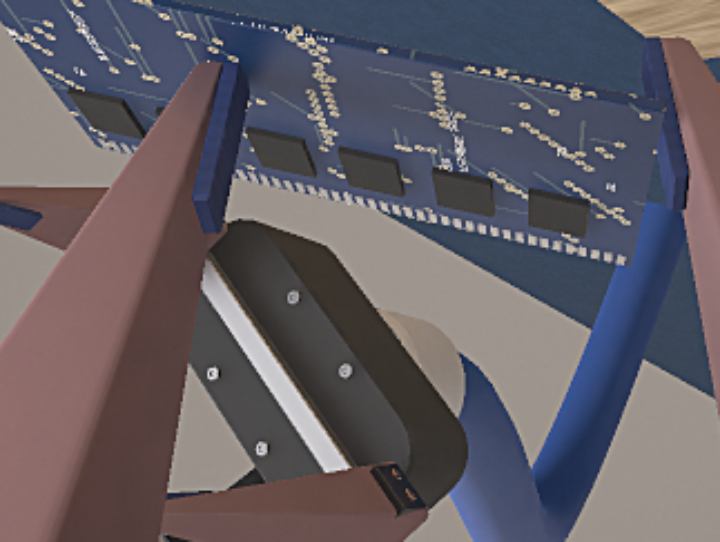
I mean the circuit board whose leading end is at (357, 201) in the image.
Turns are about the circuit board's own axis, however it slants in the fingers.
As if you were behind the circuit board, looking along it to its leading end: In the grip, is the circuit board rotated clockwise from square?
yes
